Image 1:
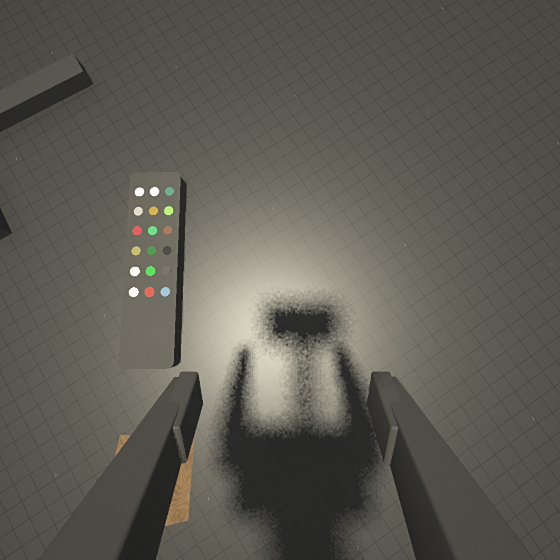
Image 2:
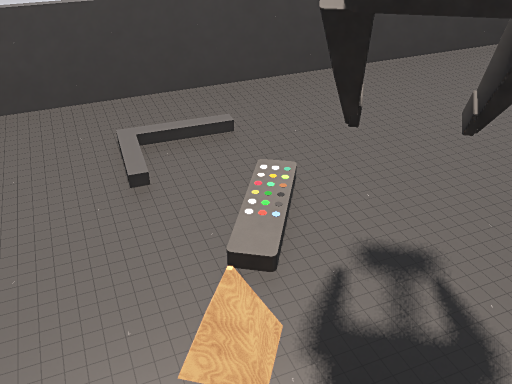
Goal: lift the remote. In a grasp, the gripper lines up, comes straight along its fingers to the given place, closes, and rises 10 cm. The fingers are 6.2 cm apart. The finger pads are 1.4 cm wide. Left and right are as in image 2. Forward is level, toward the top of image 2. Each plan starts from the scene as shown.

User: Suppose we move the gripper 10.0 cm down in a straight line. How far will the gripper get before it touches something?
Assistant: All the way

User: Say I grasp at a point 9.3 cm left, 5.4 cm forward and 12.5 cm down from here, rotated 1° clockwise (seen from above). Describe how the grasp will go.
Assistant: It's held firmly, and lifts cleanly.

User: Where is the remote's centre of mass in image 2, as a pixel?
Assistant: (266, 207)

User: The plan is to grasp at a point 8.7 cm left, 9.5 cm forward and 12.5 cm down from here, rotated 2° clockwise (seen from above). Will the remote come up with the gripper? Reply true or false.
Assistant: true

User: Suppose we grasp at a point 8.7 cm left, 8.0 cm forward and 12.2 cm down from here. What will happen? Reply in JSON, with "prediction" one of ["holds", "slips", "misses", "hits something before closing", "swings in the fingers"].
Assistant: {"prediction": "holds"}

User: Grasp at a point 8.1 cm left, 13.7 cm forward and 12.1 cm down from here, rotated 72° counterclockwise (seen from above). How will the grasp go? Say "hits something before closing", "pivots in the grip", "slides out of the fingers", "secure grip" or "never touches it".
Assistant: hits something before closing

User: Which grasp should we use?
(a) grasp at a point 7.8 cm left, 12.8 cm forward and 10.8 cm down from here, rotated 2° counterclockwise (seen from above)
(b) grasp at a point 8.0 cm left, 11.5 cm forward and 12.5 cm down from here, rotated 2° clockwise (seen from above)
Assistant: (b)

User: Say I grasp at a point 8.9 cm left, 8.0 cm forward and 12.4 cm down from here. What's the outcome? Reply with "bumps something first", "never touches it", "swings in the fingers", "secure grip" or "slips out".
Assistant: secure grip

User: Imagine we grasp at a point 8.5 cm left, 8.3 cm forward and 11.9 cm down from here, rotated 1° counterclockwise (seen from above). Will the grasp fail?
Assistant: No.

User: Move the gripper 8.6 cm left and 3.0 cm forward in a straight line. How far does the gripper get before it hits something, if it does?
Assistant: All the way
